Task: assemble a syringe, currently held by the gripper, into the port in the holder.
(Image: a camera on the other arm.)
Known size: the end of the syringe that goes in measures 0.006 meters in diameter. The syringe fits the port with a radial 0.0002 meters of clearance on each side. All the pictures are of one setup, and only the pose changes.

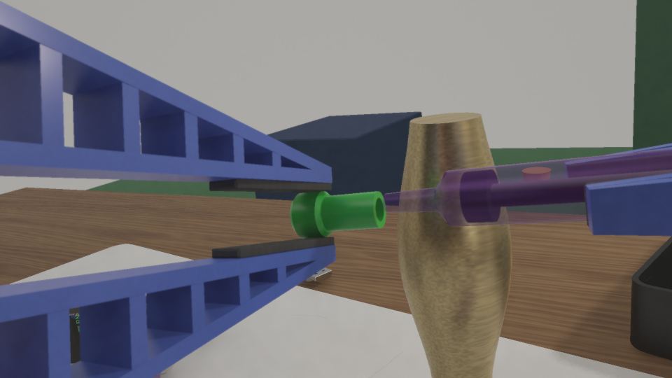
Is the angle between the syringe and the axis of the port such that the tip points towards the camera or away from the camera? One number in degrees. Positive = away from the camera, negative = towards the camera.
7

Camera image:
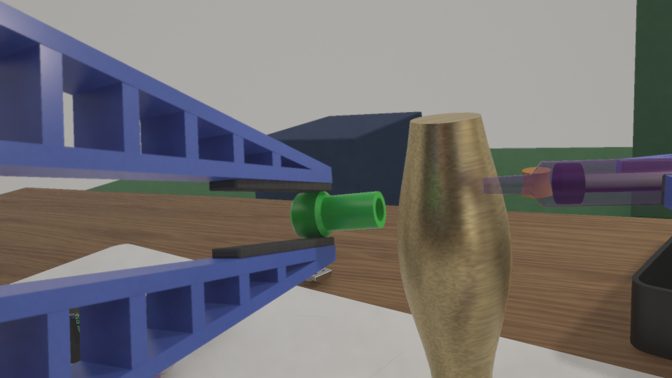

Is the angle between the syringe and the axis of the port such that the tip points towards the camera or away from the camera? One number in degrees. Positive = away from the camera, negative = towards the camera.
-16

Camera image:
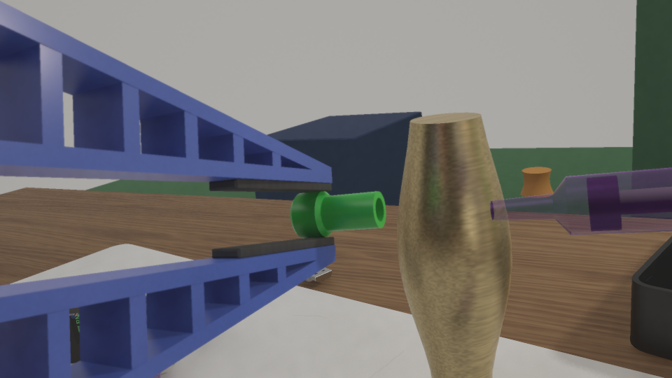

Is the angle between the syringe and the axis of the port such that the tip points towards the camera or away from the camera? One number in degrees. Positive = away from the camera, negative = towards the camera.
2

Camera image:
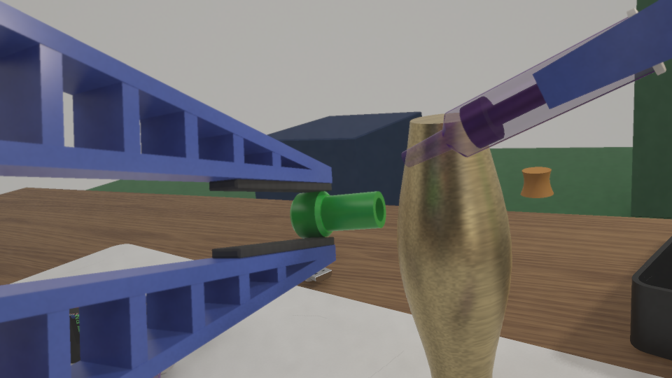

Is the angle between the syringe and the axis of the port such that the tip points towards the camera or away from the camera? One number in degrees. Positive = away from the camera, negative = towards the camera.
12

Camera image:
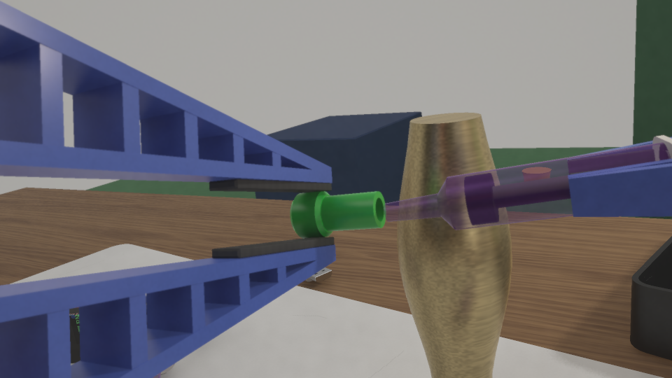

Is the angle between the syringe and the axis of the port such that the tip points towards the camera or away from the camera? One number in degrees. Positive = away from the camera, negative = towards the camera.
-2

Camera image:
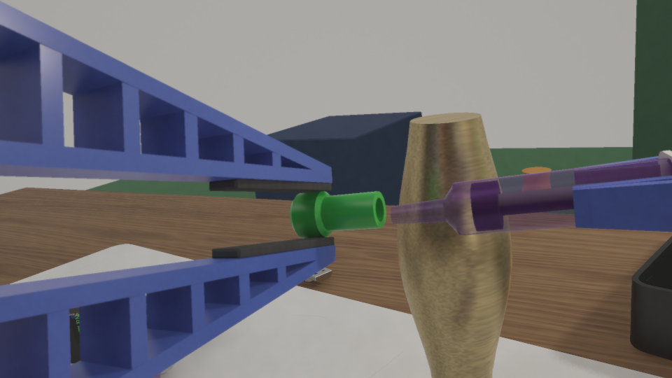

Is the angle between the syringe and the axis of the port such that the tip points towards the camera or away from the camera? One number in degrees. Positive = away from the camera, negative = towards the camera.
-2

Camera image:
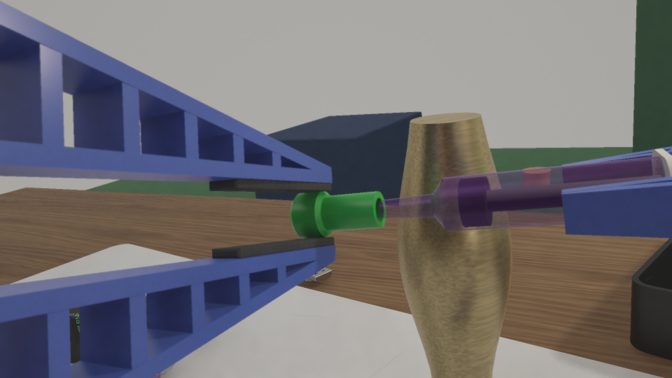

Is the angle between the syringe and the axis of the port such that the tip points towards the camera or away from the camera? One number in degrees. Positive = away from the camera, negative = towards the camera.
0

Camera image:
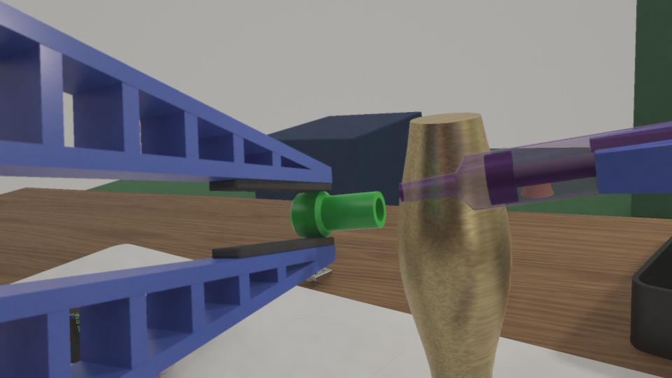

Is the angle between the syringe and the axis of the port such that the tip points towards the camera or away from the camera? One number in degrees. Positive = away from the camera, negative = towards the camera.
-4
